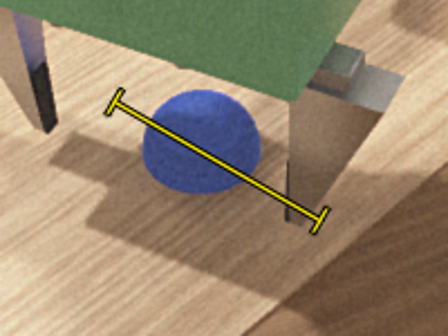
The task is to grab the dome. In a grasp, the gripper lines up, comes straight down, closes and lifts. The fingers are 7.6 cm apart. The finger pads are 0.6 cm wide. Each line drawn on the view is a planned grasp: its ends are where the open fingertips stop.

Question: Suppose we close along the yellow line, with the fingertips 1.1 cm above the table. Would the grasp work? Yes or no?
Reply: No
